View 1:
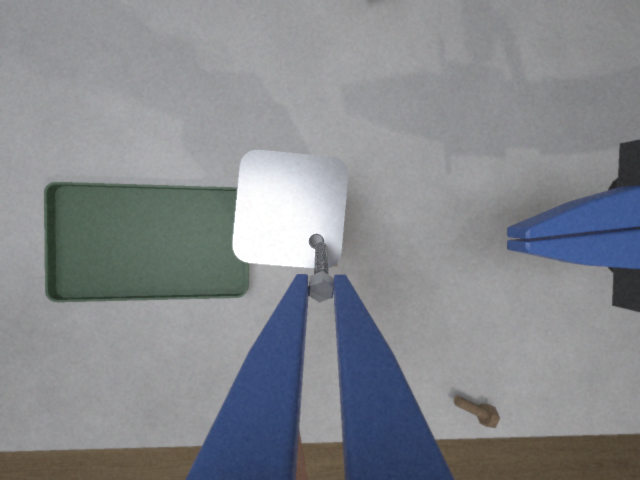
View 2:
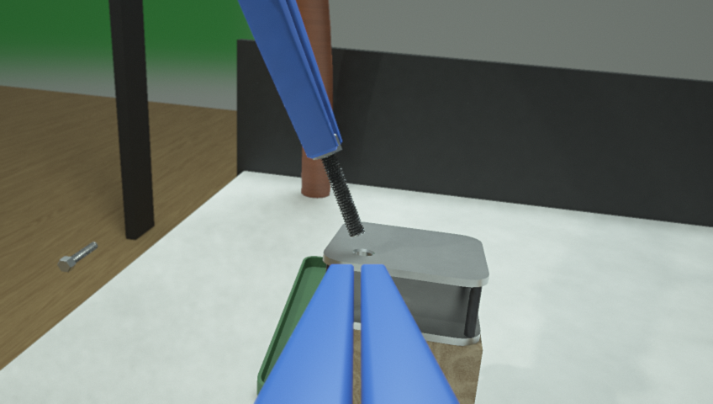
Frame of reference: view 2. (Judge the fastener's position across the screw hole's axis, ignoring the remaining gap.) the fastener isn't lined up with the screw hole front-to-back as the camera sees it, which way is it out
forward, toward the camera
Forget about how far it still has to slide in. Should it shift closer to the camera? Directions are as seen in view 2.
No
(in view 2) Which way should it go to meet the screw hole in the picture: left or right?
Right
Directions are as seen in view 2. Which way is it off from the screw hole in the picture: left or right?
Left
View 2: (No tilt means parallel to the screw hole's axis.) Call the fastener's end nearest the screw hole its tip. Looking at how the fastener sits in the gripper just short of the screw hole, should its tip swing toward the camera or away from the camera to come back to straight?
Its tip should swing 2° away from the camera.
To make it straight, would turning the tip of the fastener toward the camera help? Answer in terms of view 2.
No
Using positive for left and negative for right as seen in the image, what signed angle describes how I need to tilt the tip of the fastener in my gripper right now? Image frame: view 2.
26°
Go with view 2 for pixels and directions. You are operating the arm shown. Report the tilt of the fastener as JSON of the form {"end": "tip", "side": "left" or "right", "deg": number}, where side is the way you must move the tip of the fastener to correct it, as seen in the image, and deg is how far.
{"end": "tip", "side": "left", "deg": 26}
